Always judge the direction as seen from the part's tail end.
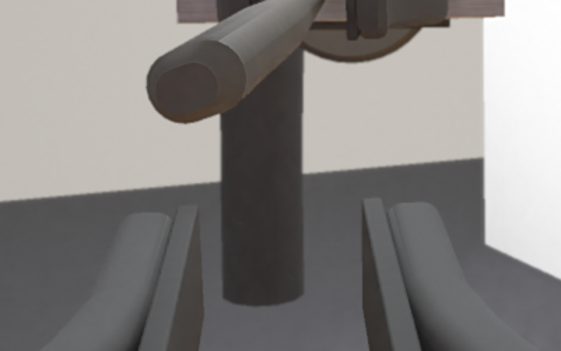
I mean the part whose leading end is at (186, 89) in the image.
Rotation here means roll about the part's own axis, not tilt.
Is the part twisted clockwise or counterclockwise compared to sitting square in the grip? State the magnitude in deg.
19° clockwise
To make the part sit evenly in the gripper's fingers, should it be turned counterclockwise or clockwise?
counterclockwise
